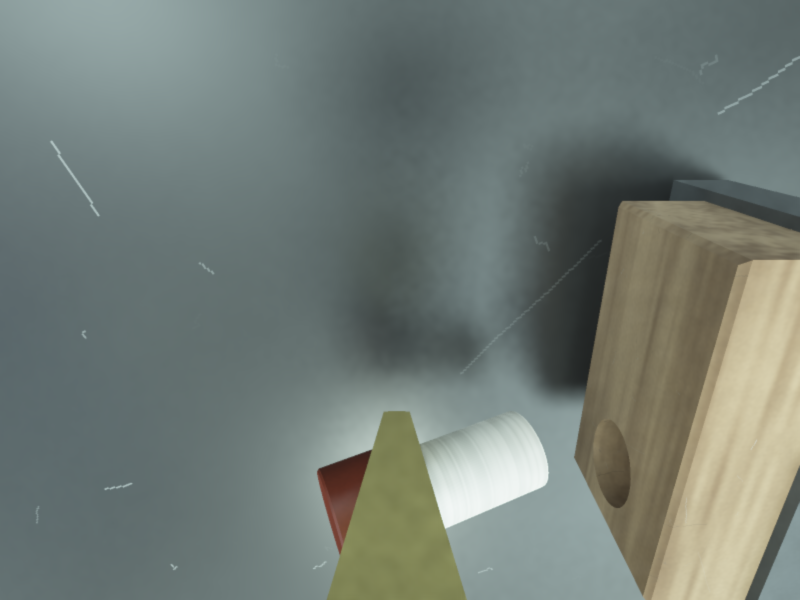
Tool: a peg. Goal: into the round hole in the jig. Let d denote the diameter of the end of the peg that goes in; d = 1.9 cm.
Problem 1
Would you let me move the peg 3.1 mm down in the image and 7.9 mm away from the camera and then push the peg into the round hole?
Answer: No. That move goes the wrong way. Swing the peg's back end 19° up in the image and 12° away from the camera, pivoting on its tip. Shift the peg 3.1 mm down in the image and 7.9 mm towards the camera. Then push it straight in.
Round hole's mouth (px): [610, 462]
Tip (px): [523, 448]
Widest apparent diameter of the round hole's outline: 90 px
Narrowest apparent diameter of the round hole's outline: 35 px
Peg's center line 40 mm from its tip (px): [370, 509]
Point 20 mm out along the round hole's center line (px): [522, 462]
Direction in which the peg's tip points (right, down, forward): [0.92, -0.26, 0.28]
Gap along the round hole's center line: 17.5 mm
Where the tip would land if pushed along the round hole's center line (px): [595, 448]
